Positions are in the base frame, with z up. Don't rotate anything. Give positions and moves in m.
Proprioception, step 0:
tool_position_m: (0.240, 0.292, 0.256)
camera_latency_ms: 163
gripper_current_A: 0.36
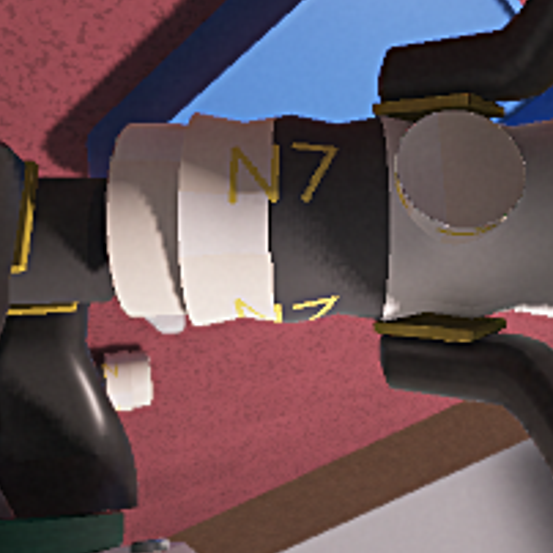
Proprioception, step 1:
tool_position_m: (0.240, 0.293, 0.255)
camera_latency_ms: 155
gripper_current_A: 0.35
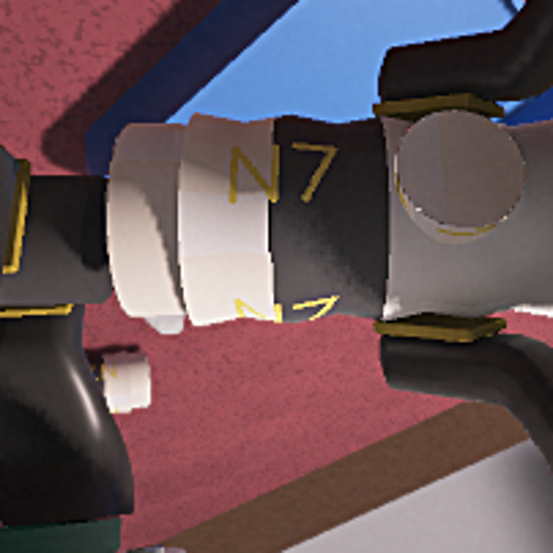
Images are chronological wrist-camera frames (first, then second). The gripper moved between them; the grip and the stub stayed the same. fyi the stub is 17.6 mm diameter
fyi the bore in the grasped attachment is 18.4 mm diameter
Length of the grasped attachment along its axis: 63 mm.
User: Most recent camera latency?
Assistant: 155 ms
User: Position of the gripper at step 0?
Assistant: (0.240, 0.292, 0.256)
